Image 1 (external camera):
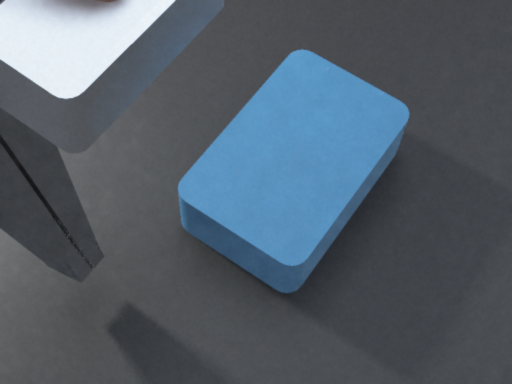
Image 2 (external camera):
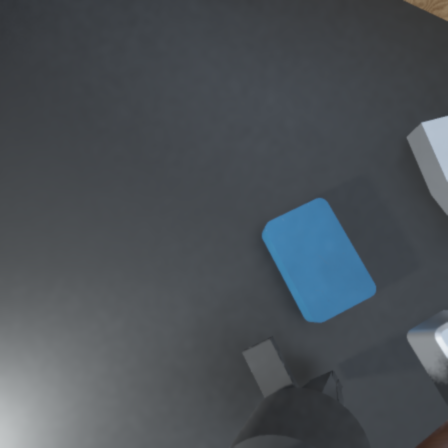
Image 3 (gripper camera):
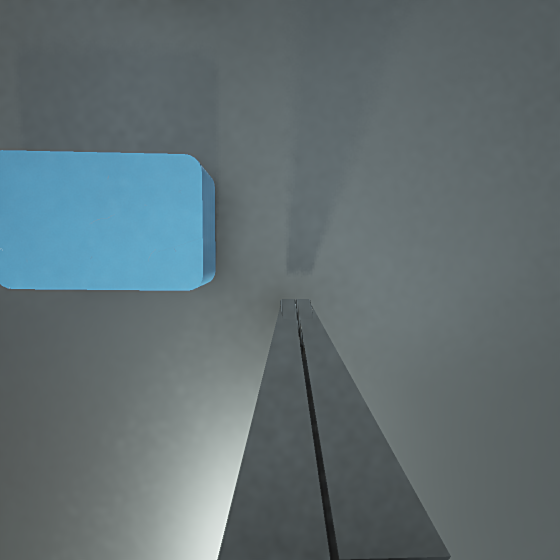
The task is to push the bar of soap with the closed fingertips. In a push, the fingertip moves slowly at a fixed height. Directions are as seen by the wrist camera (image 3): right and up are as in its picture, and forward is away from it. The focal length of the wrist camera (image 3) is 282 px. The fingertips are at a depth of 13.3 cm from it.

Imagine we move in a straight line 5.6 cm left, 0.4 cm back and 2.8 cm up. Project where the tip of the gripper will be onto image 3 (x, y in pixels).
[172, 257]

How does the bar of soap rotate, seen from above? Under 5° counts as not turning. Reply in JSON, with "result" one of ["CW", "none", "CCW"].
{"result": "none"}

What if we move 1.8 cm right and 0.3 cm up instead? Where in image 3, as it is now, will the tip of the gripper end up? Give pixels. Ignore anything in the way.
[332, 310]

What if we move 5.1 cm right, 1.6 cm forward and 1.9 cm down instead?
[389, 348]

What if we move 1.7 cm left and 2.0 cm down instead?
[258, 358]

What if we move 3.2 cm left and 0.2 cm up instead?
[227, 311]

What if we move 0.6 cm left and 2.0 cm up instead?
[282, 273]

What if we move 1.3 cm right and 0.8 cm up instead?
[321, 300]

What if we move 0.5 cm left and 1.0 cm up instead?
[283, 295]
